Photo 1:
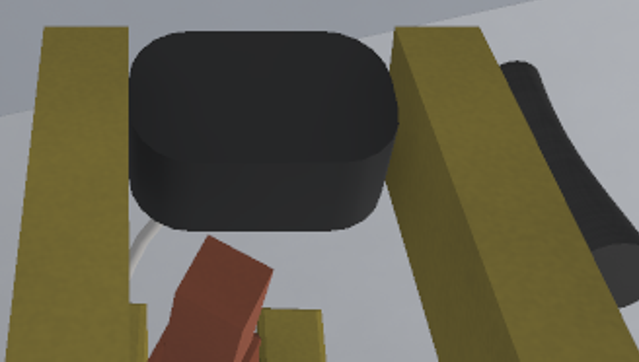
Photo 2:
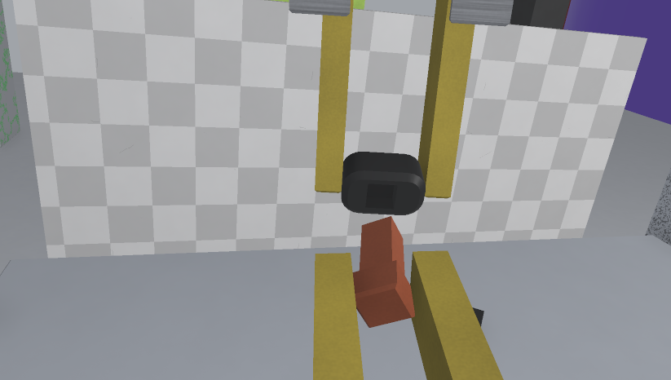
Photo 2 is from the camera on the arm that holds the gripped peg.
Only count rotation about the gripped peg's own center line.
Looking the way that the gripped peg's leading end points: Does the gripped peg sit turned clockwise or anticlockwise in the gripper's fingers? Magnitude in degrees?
Anticlockwise, 26°

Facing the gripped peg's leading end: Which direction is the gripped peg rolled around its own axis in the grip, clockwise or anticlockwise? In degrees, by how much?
Clockwise, 26°
